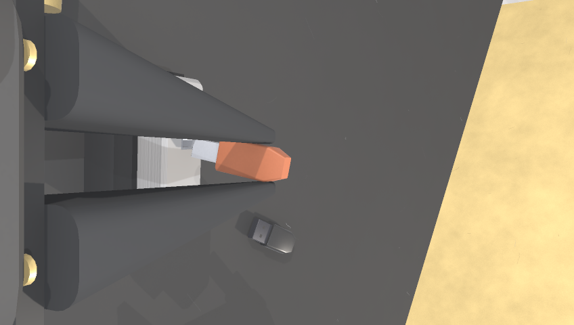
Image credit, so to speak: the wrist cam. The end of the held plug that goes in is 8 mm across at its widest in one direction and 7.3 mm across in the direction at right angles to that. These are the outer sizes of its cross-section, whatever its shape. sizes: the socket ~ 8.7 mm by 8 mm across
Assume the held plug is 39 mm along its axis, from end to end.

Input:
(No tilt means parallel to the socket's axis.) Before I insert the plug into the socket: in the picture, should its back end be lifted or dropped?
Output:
Lifted
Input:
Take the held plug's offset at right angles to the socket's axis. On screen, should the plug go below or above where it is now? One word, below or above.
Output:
above
